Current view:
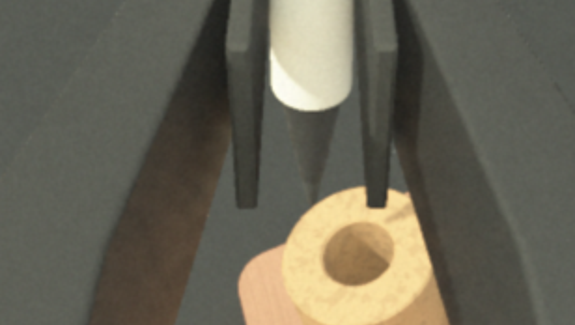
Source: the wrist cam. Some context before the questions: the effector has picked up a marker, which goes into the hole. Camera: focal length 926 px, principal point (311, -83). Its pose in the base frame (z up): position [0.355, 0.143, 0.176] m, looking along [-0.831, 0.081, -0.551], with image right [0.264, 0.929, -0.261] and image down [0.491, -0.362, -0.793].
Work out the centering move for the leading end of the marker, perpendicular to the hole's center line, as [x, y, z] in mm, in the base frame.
[2.1, 4.1, 0.0]

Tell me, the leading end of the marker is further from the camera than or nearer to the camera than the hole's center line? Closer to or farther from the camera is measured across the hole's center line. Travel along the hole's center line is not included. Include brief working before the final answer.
Lower end at (311, 204), hole at (357, 251)
Gap along the axis ≈ 12.4 mm
Pushed straight in, it lands at (331, 250)
Its miss has a component of 11.4 px further from the camera
Scale that way ≈ 5.07 px/mm
Offset = 11.4 / 5.07 = 2.2 mm
Answer: further

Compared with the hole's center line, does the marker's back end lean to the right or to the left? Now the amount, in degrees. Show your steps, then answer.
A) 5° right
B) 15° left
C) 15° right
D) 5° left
Lower end at (311, 204)
30 mm back along its center line: (311, 59)
If it were straight, that would be at (256, 71)
The difference has a component of 55.8 px to the right
At about 7.08 px/mm, that's 55.8 / 7.08 = 7.9 mm
Its back end leans asin(7.9 / 30) = 15° that way, so its lower end points to the left
Answer: C

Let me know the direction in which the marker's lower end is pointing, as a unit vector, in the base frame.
[-0.03, -0.26, -0.96]

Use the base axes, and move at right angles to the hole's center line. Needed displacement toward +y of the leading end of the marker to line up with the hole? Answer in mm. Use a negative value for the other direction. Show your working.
Move to the right ≈ 4.0 mm, along [-0.03, 1.00, 0.00]
Move further from the camera ≈ -2.2 mm, along [-1.00, -0.03, 0.00]
y: 4.0 × 1.0 + -2.2 × -0.03 = 4.1 mm
Answer: 4.1

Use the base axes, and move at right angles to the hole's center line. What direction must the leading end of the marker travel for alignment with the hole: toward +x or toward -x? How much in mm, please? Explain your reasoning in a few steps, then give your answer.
Move to the right ≈ 4.0 mm, along [-0.03, 1.00, 0.00]
Move further from the camera ≈ -2.2 mm, along [-1.00, -0.03, 0.00]
x: 4.0 × -0.03 + -2.2 × -1.0 = 2.1 mm
Answer: 2.1 mm +x

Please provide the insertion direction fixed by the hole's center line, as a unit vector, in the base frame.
[0.00, 0.00, -1.00]
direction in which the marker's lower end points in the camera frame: [0.00, 0.85, 0.53]
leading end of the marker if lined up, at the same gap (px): (339, 204)
